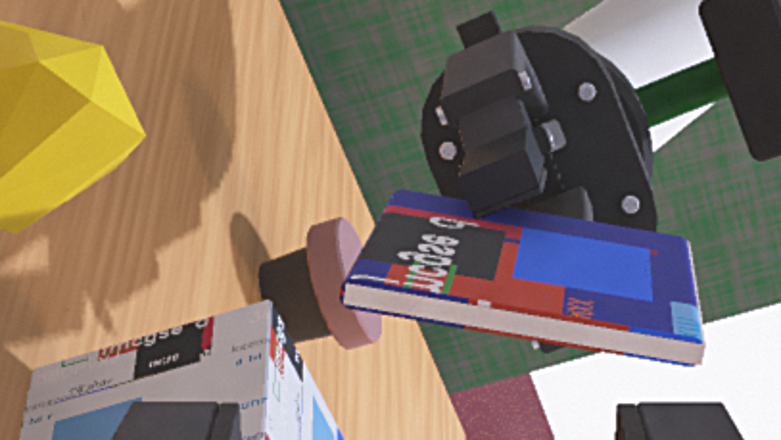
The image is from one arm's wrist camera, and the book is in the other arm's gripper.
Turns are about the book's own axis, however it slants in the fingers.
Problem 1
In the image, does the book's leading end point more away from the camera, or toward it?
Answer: toward
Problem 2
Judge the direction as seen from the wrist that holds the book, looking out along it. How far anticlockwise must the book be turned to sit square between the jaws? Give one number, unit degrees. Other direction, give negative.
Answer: -32
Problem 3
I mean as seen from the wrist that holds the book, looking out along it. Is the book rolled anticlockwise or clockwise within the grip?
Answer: anticlockwise
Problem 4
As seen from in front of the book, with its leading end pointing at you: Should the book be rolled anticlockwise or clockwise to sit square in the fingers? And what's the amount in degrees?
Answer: anticlockwise, 32 degrees
